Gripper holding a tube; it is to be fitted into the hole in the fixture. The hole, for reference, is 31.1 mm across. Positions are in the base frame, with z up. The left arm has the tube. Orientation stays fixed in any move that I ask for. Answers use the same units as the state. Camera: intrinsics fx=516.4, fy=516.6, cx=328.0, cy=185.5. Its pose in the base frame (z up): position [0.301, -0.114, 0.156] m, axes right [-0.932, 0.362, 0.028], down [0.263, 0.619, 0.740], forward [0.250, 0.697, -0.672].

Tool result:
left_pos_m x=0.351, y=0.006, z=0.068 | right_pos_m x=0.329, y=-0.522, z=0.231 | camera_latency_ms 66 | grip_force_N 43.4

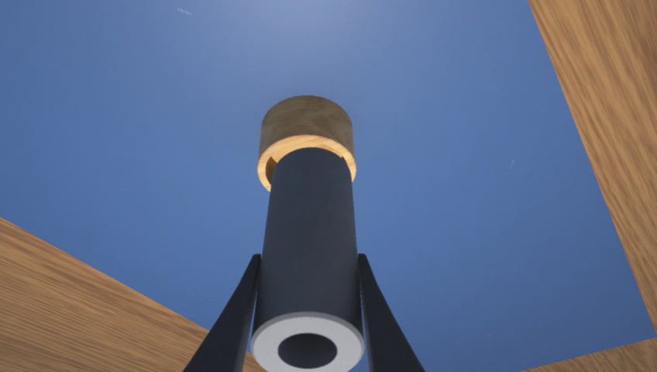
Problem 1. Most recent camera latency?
66 ms

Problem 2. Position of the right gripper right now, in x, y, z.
x=0.329, y=-0.522, z=0.231
